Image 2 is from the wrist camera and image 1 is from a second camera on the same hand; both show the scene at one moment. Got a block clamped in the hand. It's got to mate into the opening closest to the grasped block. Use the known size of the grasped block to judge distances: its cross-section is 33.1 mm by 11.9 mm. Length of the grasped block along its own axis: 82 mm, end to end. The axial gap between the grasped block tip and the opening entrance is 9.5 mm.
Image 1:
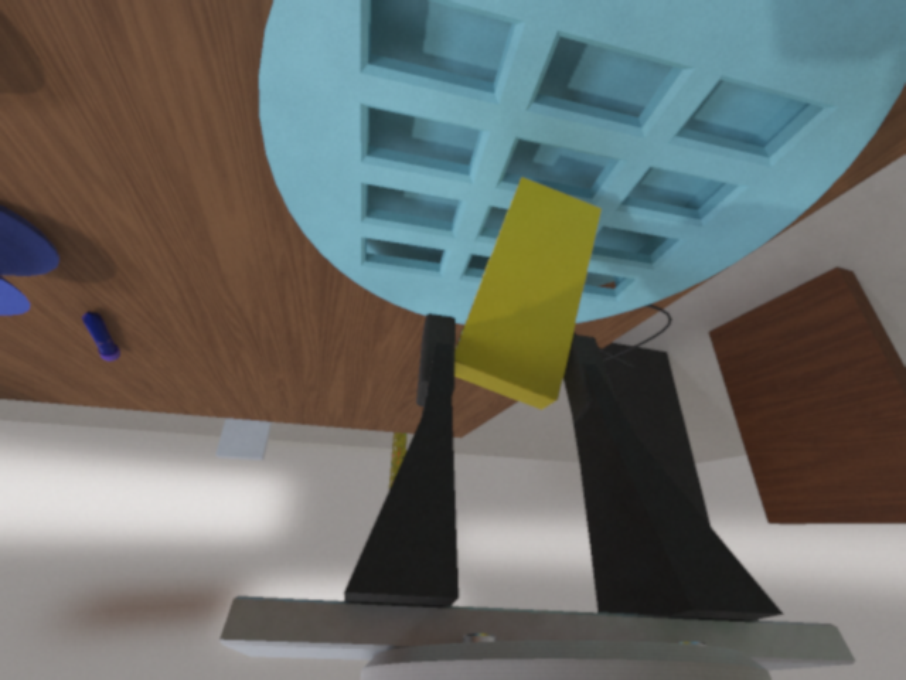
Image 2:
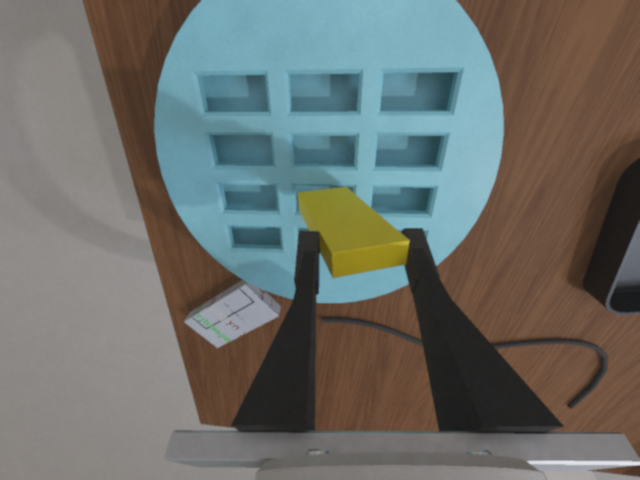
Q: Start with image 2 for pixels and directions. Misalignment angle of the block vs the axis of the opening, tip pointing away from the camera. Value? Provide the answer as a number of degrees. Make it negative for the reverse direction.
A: 6

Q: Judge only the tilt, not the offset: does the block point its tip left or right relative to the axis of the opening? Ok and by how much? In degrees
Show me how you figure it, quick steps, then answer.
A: Tip at (322, 198)
50 mm back along its center line: (346, 228)
If it were straight, that would be at (316, 233)
The difference has a component of 29.0 px right
At about 1.96 px/mm, that's 29.0 / 1.96 = 14.8 mm
Its rear end leans asin(14.8 / 50) = 17° that way, so its tip points left
Answer: Left, 17 deg

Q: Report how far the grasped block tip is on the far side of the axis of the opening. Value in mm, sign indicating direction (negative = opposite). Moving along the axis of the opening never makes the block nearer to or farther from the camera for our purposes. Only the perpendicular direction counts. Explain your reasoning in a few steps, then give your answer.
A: Image 2: tip at (322, 198), opening at (323, 200)
Image 1: tip at (555, 203), opening at (559, 174)
Let g be the gap along the axis, d the offset away from image 2's camera, and s the offset to the right in image 2
s ≈ -1.0 mm
In image 2 it looks -1.4 mm out along the axis: 0.37 g + 0.93 d + 0.01 s = -1.4
In image 1 it looks 9.9 mm out along the axis: 0.67 g - 0.56 d - 0.49 s = 9.9
Solving: g = 9.6 mm, d = -5.3 mm
Answer: -5.3
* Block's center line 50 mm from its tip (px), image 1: (524, 303)
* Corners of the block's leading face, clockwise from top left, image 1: (522, 177), (600, 208), (586, 227), (513, 198)
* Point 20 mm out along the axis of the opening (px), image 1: (564, 212)
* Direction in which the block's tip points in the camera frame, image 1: [0.33, -0.84, 0.43]
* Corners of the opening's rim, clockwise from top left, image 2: (294, 186), (353, 187), (351, 213), (295, 212)
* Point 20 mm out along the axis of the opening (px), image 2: (321, 212)
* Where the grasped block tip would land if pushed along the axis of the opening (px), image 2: (323, 193)
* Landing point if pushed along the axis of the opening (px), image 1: (553, 185)
